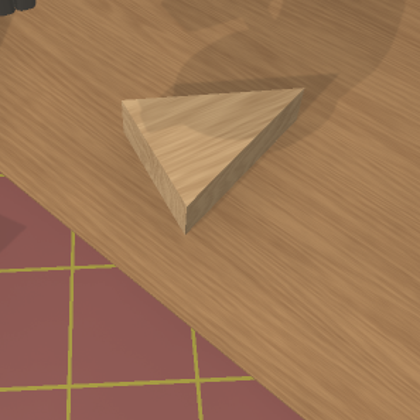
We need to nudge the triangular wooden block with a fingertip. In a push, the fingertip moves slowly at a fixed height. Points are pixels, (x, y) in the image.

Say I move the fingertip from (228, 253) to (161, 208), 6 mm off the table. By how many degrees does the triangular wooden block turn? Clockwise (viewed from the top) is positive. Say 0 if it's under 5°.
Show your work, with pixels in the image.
In the image, it goes mostly left.
The center of mass is at (203, 144). Projected to the push's height, it's at (203, 152).
The push's line passes below the center of mass.
Pushing left, below the center of mass, turns it clockwise.
Answer: 24
